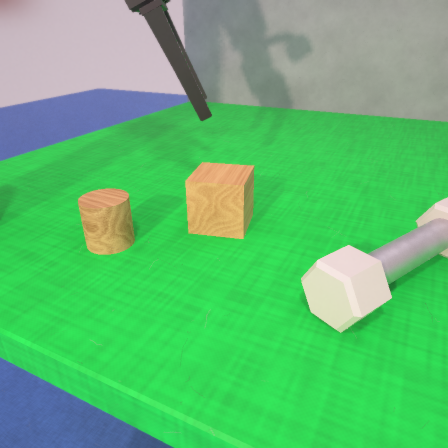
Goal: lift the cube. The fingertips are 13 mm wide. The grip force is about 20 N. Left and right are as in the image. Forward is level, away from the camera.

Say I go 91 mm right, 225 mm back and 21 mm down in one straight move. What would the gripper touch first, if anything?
Nothing
